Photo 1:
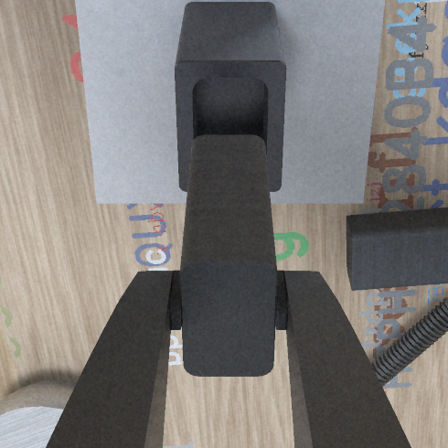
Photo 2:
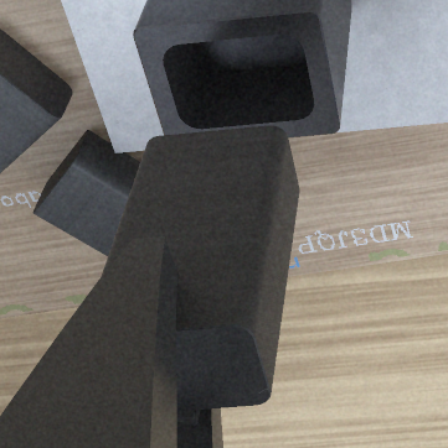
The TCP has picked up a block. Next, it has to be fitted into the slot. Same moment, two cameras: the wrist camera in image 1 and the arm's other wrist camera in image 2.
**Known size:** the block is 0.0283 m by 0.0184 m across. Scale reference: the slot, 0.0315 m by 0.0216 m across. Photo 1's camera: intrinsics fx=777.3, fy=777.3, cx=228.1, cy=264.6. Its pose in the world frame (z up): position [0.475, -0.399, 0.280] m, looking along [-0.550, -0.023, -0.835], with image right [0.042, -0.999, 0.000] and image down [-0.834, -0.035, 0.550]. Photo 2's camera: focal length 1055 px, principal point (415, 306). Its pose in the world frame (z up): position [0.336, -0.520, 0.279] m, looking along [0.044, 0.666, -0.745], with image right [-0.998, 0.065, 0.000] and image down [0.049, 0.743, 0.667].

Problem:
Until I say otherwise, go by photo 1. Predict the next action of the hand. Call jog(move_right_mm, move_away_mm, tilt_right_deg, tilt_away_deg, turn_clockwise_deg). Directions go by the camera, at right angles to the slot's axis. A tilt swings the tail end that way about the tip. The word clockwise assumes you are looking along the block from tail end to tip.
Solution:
jog(0.5, -0.9, 0, 0, 0)
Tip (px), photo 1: (228, 185)
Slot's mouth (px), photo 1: (230, 130)
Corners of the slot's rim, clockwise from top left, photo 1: (191, 77), (269, 77), (266, 178), (194, 178)
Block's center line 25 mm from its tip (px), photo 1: (228, 236)
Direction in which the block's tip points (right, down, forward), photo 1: [0.00, -0.55, 0.83]
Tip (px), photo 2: (224, 168)
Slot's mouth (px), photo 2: (239, 83)
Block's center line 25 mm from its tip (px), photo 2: (205, 246)
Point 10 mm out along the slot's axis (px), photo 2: (234, 106)
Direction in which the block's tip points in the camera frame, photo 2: [0.00, -0.67, 0.75]
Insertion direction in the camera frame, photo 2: [0.00, -0.67, 0.74]
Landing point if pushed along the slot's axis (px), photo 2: (244, 85)
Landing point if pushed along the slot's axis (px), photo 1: (228, 133)
